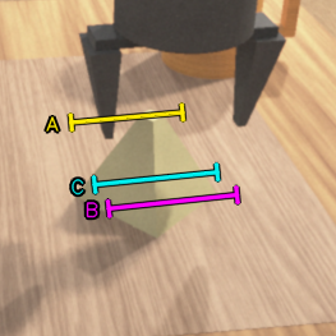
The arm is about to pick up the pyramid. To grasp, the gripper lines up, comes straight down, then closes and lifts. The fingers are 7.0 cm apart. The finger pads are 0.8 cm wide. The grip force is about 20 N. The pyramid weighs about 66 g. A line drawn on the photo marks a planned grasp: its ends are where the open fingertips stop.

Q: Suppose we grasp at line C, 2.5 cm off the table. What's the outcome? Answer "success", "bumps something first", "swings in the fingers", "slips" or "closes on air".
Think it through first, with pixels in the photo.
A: Open fingertips: [94, 184] and [217, 172]
Way in: clear.
The fingers overlap it by 1.5 cm from their tips.
They meet a corner or a slope.
That's too steep for friction to hold.
Answer: slips
